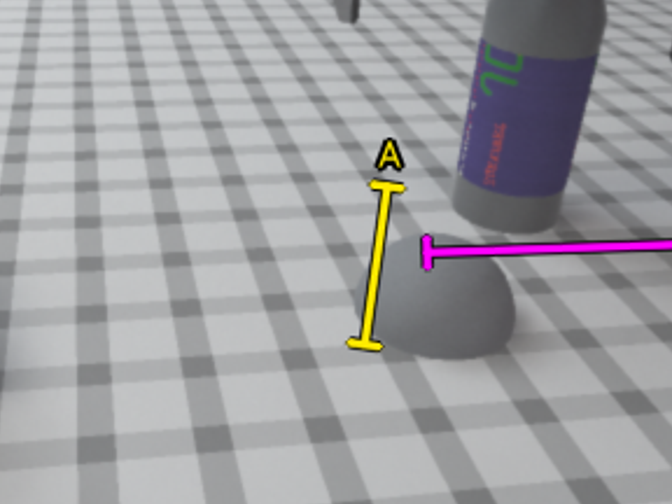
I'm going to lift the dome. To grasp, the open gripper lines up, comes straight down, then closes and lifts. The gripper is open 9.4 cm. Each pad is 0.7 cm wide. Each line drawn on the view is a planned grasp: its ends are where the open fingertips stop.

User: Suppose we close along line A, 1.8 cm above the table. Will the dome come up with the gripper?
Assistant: No.
